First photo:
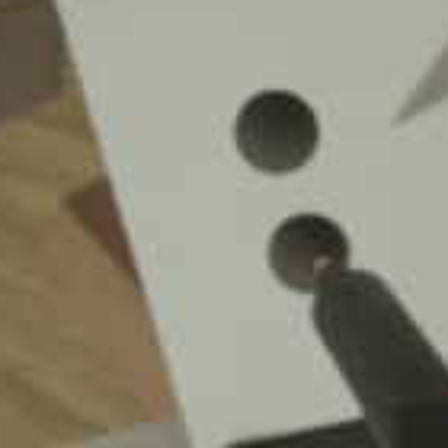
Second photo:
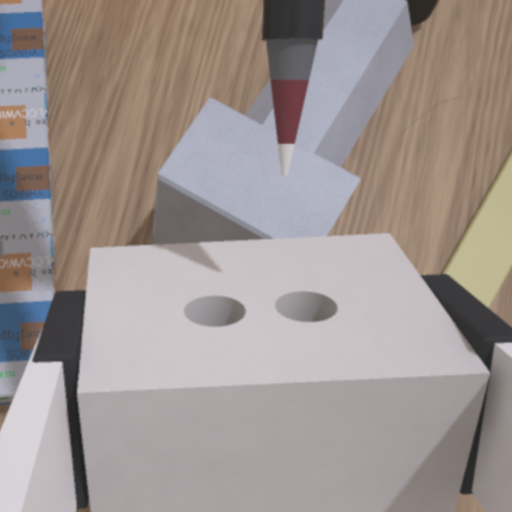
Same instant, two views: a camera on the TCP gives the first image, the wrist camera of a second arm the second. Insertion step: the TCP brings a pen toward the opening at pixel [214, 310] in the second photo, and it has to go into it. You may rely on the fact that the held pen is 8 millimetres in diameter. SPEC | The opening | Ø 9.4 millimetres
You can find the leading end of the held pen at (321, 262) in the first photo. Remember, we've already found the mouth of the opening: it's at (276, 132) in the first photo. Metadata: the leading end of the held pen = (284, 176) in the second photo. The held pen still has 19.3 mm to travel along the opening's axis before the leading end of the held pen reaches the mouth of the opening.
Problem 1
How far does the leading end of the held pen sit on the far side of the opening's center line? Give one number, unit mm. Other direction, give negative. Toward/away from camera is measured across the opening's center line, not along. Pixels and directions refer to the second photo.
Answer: 5.4
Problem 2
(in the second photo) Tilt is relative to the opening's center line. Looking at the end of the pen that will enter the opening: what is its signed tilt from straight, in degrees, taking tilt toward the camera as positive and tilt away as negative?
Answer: 13.8°
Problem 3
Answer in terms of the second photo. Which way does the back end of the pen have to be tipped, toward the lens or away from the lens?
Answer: Toward the lens
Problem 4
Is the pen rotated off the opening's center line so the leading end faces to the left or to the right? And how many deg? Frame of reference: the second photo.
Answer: Left, 0.2°
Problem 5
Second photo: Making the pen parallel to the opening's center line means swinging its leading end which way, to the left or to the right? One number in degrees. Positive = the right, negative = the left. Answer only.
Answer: 0.2
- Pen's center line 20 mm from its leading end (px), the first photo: (357, 317)
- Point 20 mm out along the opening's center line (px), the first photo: (257, 176)
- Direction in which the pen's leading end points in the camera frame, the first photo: [-0.15, -0.41, 0.90]
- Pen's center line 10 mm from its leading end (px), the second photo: (288, 101)
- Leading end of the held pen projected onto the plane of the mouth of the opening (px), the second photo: (277, 295)
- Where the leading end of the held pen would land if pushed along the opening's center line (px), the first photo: (334, 213)
